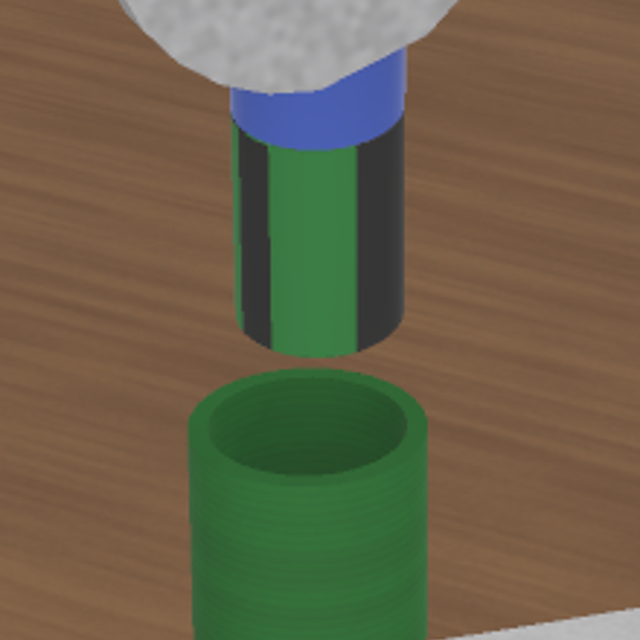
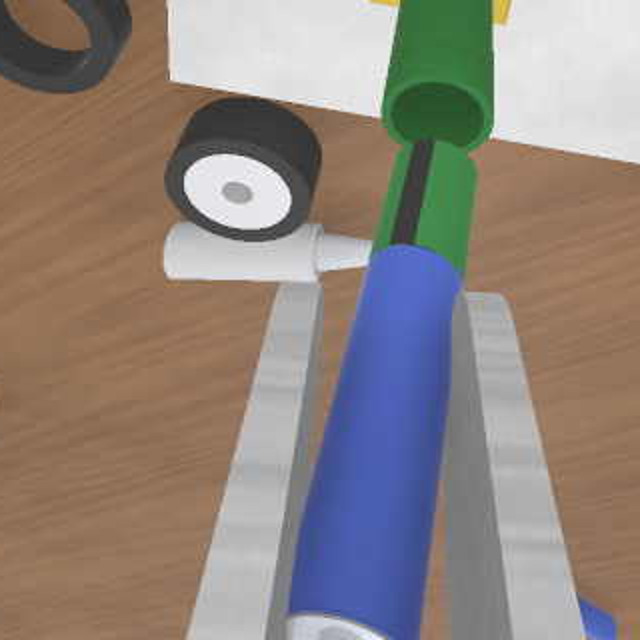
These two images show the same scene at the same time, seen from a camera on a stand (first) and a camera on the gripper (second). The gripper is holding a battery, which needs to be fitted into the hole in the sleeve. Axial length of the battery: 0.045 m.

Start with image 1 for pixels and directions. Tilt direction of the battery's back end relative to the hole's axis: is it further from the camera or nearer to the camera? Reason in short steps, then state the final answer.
If it were straight, the battery would be seen about 62° from end-on
It's seen about 56° from end-on
Its back end leans 62 - 56 = 6° nearer to the camera, so its tip points further from the camera
Final answer: Nearer
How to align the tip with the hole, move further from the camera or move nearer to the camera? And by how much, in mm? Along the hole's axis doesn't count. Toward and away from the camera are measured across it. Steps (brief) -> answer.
Image 1: tip at x=319, y=315, hole at x=307, y=425
Image 2: tip at x=436, y=168, hole at x=437, y=117
Let g be the gap along the axis, d the offset away from image 1's camera, and s the offset to the right in image 1
s ≈ 0.8 mm
In image 1 it looks 6.9 mm out along the axis: 0.87 g + 0.49 d = 6.9
In image 2 it looks 0.4 mm across the axis (right is positive): 0.93 d - 0.36 s = 0.4
Solving: g = 7.5 mm, d = 0.7 mm
Final answer: Nearer, 0.7 mm
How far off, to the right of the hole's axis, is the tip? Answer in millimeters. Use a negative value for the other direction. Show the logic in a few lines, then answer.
Tip at x=319, y=315, hole at x=307, y=425
Gap along the axis ≈ 7.5 mm
Pushed straight in, it lands at x=320, y=419
Its miss has a component of 13.3 px to the right
Scale that way ≈ 15.91 px/mm
Offset = 13.3 / 15.91 = 0.8 mm
Final answer: 0.8
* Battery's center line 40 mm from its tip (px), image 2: x=356, y=578
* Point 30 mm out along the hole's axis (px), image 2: x=417, y=349
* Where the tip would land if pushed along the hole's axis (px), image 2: x=439, y=123
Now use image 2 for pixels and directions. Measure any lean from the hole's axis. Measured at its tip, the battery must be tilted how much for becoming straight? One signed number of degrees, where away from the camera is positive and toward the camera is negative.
-2°
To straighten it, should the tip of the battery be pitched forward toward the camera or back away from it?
The tip should be pitched forward toward the camera.
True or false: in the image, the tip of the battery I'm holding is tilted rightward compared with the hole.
True
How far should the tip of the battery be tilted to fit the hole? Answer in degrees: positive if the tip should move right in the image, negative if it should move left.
-5°
